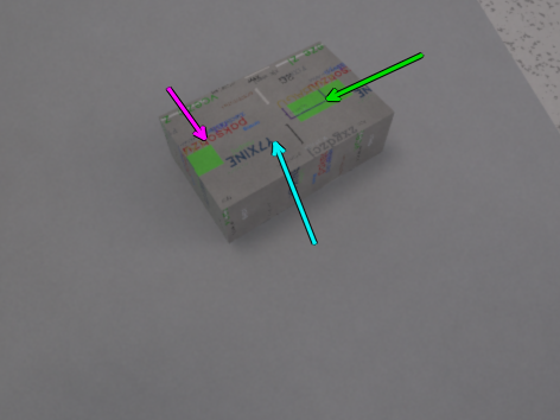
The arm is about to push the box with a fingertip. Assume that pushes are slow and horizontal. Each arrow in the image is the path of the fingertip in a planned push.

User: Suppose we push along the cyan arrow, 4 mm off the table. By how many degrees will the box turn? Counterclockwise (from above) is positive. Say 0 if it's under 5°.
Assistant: 0
